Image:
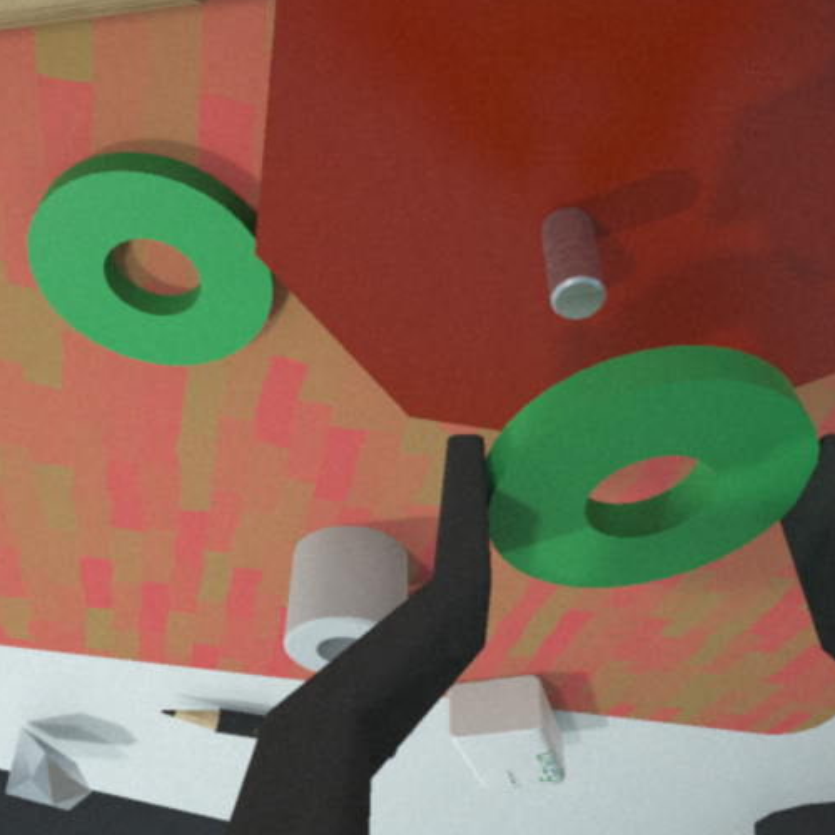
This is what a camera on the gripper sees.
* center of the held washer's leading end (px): (637, 464)
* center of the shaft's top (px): (578, 300)
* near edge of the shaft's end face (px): (575, 283)
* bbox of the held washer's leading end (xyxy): [479, 344, 800, 554]
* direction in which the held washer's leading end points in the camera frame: [-0.11, -0.78, 0.62]
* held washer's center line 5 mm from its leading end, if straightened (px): (643, 493)
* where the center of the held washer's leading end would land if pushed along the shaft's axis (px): (610, 326)
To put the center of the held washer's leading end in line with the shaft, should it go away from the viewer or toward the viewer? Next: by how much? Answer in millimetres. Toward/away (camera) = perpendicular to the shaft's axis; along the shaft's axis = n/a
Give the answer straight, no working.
6 mm toward
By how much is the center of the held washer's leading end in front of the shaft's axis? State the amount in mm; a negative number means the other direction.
-6
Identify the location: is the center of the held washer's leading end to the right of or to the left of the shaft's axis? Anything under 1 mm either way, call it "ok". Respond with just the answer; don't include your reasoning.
right
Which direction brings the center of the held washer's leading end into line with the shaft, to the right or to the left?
left
